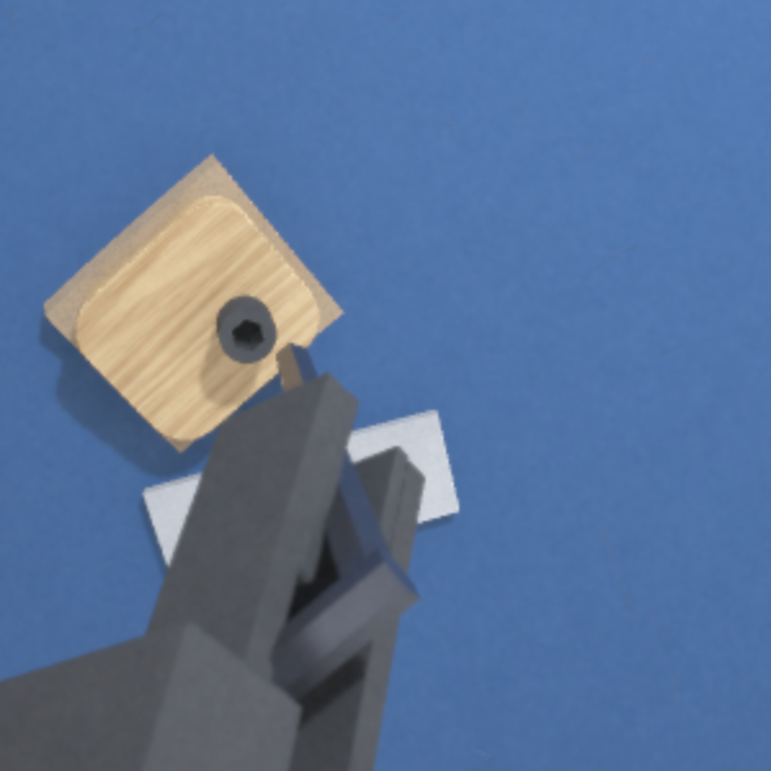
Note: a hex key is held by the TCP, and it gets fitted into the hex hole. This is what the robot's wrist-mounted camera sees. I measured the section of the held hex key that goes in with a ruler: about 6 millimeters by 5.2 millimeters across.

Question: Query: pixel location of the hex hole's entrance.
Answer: [248, 335]
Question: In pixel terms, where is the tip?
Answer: [292, 359]
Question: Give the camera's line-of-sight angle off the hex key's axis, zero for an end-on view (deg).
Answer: 16
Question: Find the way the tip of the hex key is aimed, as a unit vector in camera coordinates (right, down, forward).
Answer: [-0.33, -0.35, 0.88]
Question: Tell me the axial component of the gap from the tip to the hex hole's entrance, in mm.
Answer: 27.0
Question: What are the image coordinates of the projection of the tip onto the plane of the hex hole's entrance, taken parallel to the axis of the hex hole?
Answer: [272, 312]
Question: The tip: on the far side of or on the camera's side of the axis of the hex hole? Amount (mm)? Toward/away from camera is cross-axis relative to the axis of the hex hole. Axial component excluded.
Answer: 2.5 mm to the camera's side
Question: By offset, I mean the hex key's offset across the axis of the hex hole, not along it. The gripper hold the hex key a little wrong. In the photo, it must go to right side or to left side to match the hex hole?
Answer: Left side
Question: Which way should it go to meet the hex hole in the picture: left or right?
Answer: Left
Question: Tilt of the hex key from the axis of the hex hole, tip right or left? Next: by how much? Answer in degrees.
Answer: 2° right
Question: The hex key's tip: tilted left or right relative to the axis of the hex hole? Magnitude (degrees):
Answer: 2° right
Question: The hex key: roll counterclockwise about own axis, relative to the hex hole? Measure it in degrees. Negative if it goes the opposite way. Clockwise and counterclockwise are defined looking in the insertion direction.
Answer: 0
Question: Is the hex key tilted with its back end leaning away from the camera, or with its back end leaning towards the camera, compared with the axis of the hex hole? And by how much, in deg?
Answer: 4° towards
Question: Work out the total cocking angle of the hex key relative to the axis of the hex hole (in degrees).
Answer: 5
